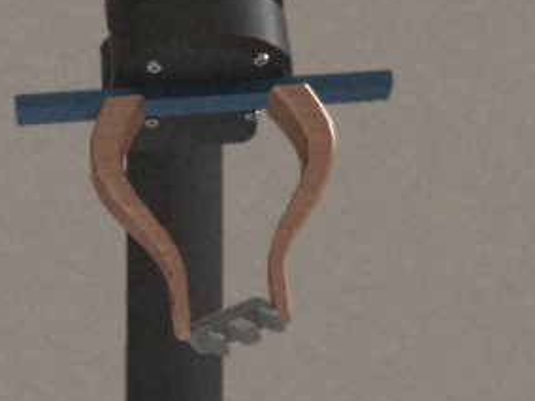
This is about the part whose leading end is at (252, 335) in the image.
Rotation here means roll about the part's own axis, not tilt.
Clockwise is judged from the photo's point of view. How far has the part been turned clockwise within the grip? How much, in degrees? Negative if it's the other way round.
-18
